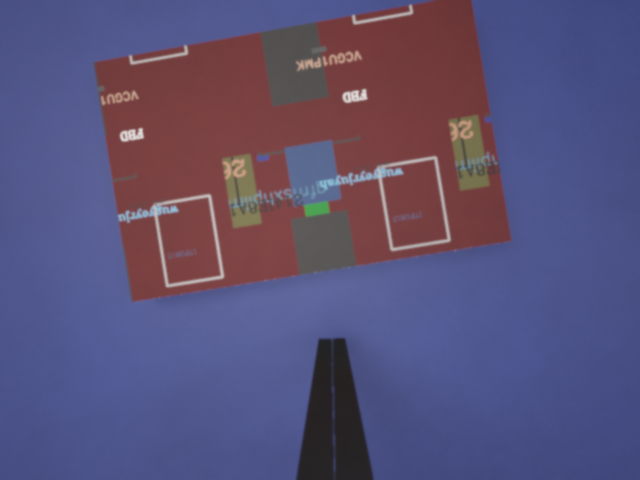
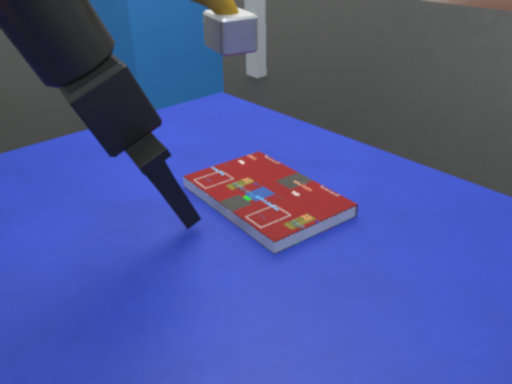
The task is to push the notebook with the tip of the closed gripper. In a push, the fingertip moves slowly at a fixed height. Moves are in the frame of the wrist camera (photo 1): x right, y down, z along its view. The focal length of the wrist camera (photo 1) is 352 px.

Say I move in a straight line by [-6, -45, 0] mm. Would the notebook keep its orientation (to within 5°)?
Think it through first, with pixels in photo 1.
The push goes from [332, 350] to [313, 220].
In photo 1, it goes mostly up.
The center of mass is at [300, 154].
The push's line passes through the center of mass.
Pushing up, through the center of mass, slides it with almost no turn.
Answer: Yes.

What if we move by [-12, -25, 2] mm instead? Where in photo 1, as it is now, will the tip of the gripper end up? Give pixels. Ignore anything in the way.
[297, 277]

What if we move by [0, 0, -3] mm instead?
[332, 352]

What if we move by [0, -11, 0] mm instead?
[332, 317]

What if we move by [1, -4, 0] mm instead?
[335, 338]
